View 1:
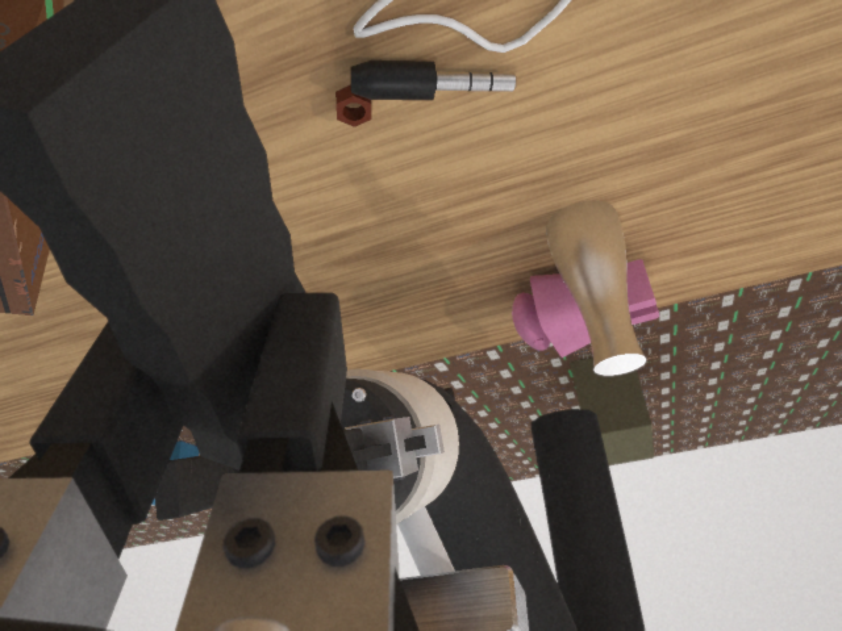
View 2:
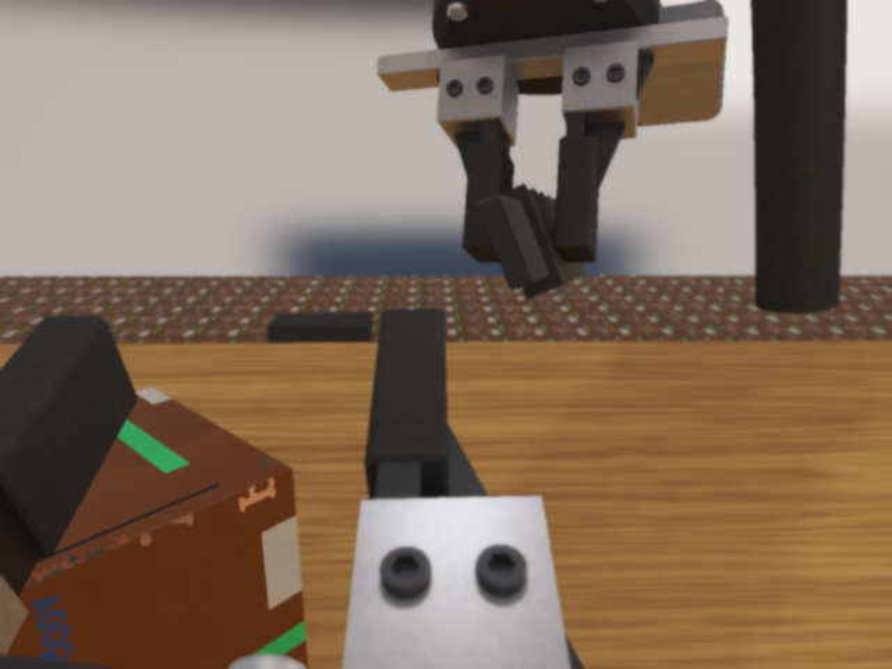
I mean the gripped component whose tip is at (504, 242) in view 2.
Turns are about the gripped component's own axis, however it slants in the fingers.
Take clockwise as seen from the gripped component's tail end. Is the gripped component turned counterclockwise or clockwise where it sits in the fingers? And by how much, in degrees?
clockwise, 21°

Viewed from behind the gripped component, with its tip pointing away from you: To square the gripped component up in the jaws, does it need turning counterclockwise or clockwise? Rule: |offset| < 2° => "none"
counterclockwise
